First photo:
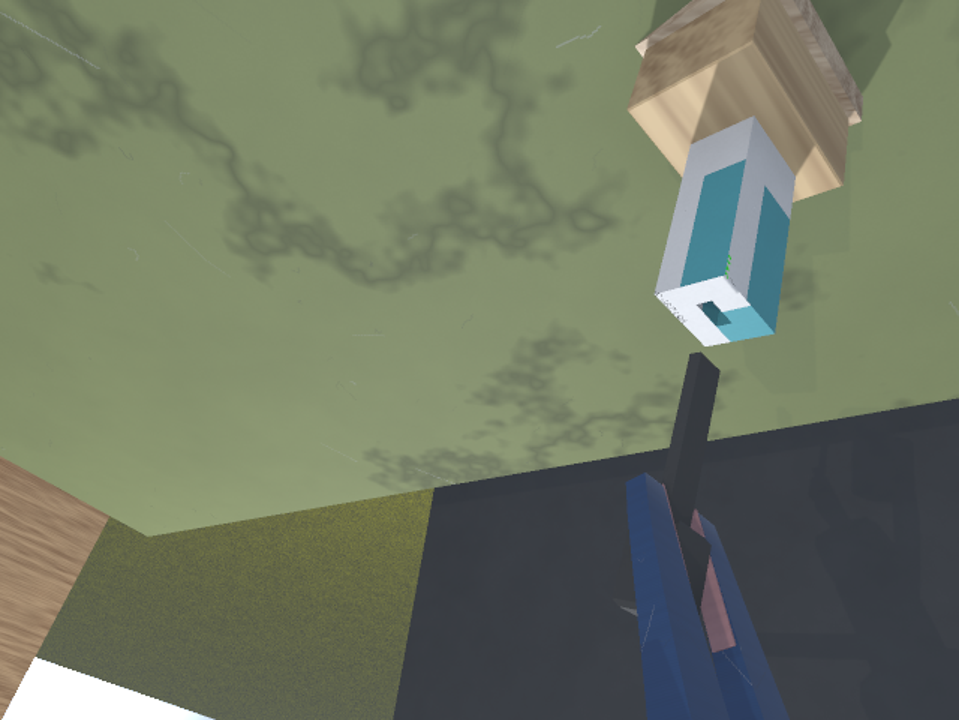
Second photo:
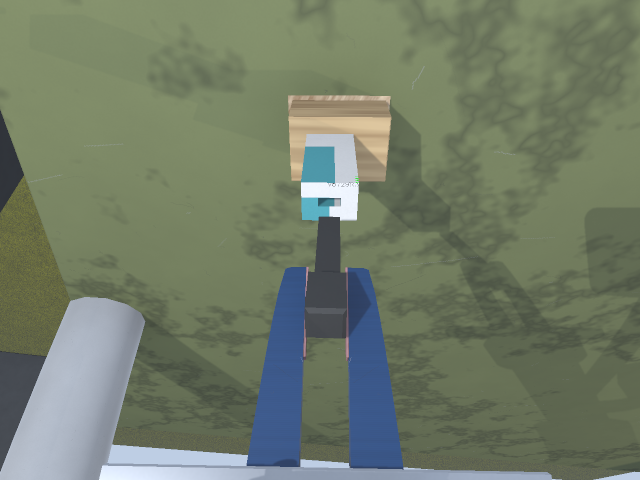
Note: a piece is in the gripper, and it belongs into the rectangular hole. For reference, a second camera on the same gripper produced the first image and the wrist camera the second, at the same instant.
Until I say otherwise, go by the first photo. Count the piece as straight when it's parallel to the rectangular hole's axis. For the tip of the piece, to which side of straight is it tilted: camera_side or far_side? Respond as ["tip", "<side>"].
["tip", "camera_side"]
